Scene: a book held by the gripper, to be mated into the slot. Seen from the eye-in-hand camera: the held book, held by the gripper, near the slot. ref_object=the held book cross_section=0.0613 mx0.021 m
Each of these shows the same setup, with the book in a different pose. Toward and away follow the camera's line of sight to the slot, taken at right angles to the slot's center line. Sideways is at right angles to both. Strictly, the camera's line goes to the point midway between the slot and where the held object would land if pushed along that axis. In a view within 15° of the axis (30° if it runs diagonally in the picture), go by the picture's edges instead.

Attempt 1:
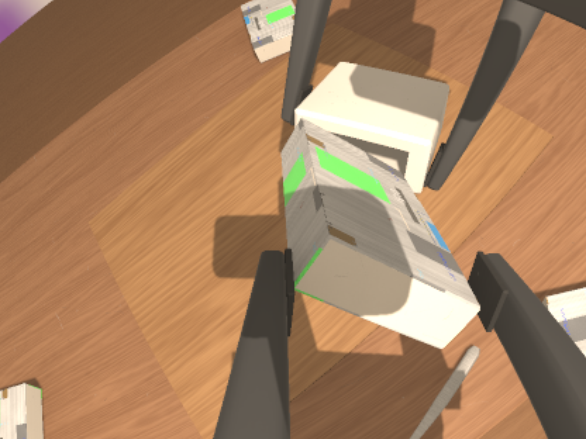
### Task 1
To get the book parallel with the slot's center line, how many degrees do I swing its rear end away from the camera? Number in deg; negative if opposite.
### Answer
24

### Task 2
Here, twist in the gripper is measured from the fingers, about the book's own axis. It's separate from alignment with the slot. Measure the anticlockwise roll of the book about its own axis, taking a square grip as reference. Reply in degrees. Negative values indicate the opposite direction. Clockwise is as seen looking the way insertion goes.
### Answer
-26

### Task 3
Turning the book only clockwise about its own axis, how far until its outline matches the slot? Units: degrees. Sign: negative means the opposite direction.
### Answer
-27

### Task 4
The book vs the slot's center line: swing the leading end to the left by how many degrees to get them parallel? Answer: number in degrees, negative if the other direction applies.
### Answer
-20
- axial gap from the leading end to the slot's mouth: 16.2 mm

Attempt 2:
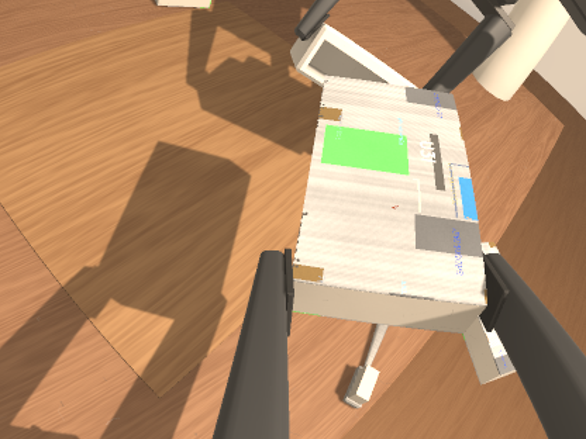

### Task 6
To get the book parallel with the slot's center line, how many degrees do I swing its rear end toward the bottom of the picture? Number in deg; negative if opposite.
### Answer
-22

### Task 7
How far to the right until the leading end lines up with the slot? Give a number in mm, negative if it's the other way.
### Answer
-0.7

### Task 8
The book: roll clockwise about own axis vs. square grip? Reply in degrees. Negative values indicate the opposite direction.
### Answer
-2

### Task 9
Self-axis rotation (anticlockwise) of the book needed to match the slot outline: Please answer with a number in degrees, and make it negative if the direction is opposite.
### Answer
-30

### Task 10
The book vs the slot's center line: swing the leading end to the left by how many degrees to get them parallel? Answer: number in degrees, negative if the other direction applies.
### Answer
10

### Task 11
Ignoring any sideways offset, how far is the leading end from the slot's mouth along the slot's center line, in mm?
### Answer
Can't tell exactly at this size: probably 58 to 88 mm. A closer look would settle it.

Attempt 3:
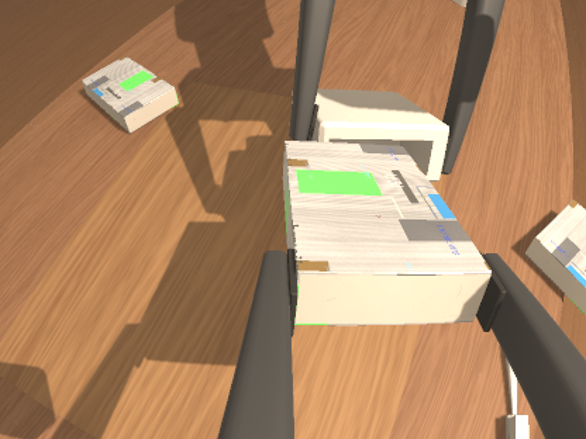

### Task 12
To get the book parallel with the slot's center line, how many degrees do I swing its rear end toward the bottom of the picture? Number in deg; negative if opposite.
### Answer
0

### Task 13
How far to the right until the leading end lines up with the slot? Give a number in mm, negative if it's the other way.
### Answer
24.5

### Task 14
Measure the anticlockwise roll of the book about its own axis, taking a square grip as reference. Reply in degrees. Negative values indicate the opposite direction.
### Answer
0

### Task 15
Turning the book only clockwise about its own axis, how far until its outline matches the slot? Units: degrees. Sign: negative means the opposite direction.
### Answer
0

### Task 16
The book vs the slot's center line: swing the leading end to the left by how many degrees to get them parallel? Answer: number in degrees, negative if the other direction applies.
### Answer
8
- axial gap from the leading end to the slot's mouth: 7.9 mm

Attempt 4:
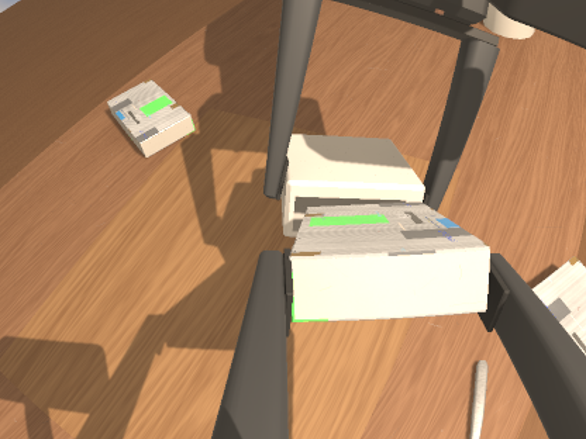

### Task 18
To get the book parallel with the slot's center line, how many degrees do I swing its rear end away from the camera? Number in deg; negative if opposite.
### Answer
22

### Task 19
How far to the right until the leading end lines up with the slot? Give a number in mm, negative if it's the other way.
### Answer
-6.6

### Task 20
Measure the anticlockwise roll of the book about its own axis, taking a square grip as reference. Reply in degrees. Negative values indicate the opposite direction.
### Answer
6

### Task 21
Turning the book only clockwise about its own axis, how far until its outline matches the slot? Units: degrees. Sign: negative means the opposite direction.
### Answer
7
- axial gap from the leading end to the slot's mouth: 7.9 mm
